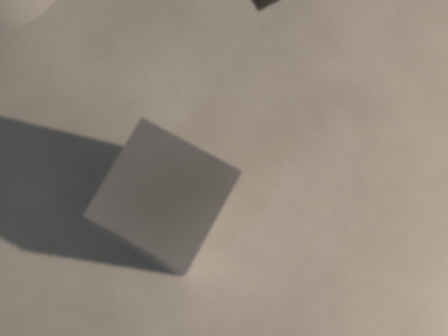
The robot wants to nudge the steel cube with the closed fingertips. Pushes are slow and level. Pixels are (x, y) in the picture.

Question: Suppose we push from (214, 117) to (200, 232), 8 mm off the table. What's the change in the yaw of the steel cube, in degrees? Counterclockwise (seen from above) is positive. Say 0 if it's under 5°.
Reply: -34
